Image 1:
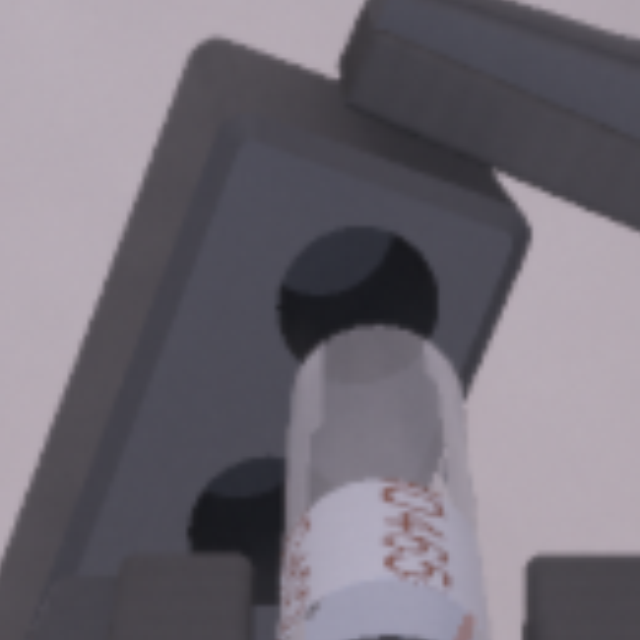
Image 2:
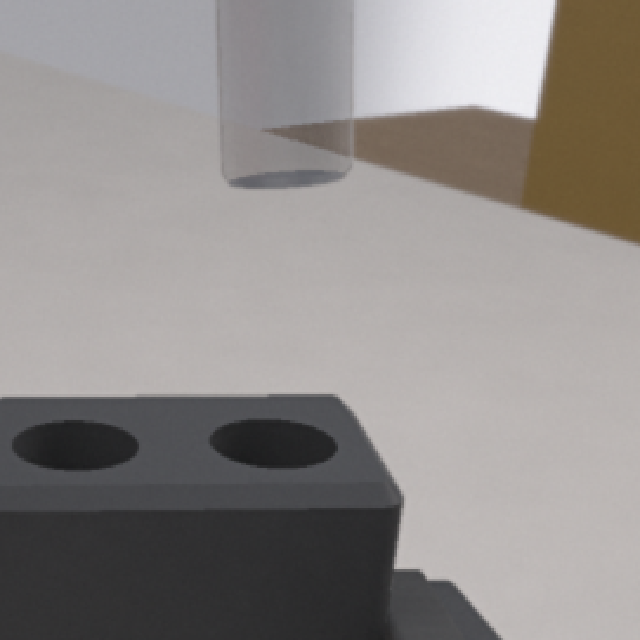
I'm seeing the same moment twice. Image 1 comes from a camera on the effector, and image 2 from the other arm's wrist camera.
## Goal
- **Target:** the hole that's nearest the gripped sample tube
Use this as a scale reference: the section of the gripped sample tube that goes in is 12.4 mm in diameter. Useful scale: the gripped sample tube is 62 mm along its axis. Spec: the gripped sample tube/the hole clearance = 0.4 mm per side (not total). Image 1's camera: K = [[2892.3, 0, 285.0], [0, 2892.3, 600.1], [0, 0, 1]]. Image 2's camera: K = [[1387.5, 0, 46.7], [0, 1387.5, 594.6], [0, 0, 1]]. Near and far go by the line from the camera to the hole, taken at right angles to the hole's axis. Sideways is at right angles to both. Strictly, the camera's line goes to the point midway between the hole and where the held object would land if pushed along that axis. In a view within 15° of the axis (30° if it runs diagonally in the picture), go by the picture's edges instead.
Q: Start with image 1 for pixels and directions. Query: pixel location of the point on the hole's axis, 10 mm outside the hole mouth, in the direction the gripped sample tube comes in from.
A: (374, 341)

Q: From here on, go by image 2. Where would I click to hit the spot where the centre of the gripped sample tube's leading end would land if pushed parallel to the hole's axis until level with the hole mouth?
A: (264, 436)

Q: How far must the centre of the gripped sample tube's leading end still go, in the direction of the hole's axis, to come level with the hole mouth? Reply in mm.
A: 26.2 mm

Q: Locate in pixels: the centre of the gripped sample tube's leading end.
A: (286, 179)

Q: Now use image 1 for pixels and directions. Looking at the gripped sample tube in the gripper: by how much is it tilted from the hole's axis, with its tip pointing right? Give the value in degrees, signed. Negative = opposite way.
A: 7

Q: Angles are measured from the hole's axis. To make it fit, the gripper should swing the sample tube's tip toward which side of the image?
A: Left

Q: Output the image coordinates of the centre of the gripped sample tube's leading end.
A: (376, 403)

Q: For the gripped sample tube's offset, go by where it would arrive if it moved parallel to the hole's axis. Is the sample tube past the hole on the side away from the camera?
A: No

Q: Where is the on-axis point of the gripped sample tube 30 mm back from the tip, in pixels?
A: (382, 569)

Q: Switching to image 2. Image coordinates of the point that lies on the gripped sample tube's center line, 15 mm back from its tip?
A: (284, 8)

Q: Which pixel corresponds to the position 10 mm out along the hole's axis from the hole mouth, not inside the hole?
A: (281, 349)

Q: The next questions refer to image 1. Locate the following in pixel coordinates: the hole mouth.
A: (358, 306)

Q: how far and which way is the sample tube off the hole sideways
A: 1.7 mm left

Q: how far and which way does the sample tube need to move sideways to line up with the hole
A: 1.7 mm right

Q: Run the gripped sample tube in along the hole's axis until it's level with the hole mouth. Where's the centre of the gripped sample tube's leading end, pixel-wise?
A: (334, 305)

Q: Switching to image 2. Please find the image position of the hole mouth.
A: (272, 442)
